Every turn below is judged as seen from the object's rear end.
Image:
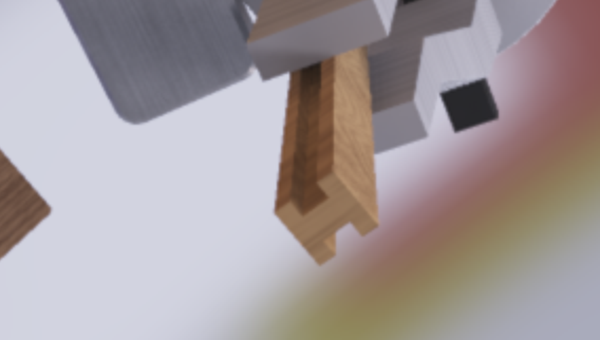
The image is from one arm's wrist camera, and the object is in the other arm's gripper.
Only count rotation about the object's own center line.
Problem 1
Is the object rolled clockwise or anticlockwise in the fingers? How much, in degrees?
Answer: Clockwise, 15°
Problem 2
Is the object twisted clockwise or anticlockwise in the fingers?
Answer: Clockwise
